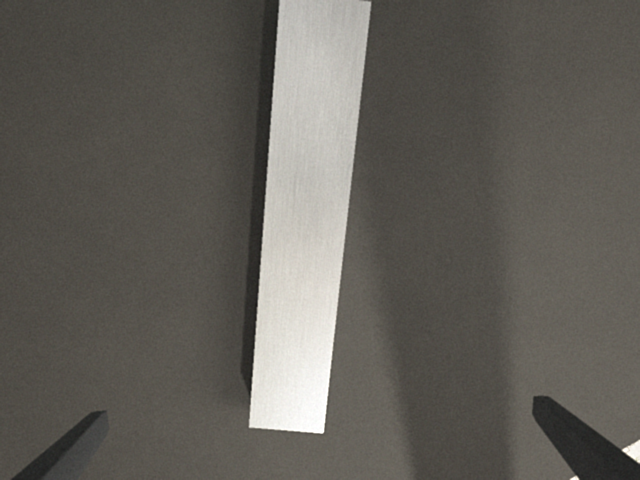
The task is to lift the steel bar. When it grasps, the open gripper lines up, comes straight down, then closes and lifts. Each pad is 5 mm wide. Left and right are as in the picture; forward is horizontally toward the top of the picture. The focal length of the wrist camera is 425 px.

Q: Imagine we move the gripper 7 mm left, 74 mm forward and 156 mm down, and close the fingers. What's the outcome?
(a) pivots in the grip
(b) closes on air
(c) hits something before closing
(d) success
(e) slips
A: a

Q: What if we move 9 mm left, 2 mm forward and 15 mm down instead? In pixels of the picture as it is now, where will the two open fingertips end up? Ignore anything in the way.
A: (97, 375) and (463, 363)

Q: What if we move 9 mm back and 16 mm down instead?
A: (141, 413) and (497, 401)

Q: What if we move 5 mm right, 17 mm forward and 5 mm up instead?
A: (111, 354) and (582, 339)
